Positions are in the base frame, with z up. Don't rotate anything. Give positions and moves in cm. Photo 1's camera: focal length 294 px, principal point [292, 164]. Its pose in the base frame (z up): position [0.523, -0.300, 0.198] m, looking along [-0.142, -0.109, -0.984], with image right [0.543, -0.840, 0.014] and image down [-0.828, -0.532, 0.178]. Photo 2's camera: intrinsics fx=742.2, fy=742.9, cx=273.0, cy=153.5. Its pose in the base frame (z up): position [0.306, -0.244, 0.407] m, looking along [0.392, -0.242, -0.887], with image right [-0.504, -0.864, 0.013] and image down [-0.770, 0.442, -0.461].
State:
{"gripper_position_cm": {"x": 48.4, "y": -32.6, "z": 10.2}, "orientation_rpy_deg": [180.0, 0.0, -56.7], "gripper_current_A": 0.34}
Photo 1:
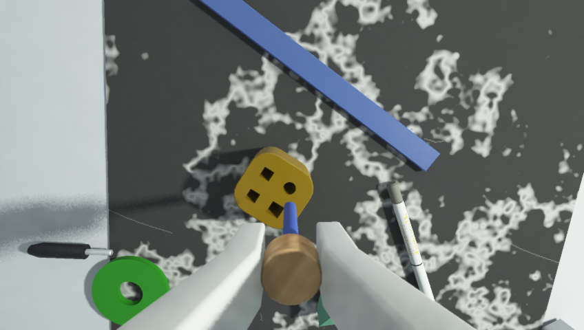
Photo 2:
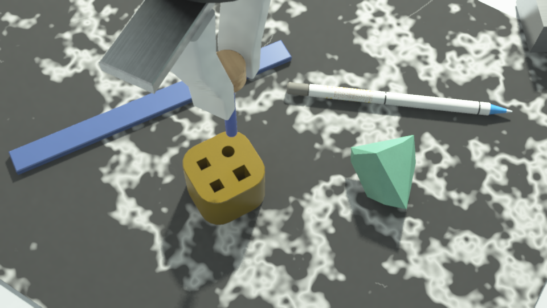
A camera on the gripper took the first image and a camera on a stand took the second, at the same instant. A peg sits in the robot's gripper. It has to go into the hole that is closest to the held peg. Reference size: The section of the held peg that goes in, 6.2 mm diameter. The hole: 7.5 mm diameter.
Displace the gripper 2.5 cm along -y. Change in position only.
{"x": 0.0, "y": -2.5, "z": 0.0}
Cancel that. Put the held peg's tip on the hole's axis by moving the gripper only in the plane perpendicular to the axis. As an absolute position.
{"x": 48.7, "y": -32.4, "z": 10.2}
